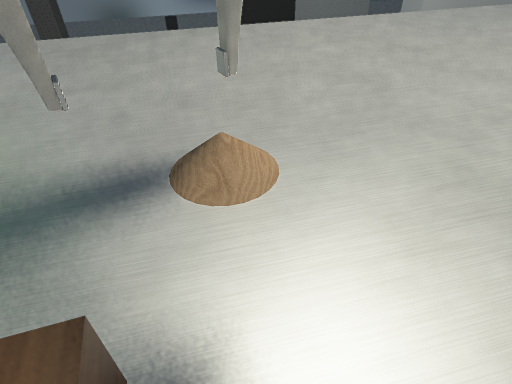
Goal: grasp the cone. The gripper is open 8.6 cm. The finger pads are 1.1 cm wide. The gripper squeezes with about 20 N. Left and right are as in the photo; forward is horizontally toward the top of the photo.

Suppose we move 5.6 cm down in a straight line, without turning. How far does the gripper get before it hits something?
About 4.0 cm
